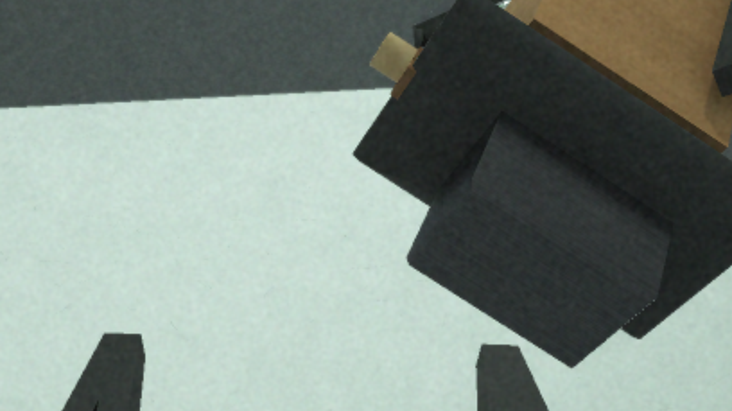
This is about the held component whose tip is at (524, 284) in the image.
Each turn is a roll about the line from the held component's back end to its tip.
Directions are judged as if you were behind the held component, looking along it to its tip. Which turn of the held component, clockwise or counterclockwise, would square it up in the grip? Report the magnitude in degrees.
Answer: 29° counterclockwise
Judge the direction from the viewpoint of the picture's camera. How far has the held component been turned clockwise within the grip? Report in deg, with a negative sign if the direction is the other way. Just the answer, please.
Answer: -29
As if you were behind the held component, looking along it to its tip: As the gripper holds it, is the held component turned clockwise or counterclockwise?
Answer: clockwise
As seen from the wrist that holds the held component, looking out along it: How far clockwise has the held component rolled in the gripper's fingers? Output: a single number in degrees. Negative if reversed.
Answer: 29
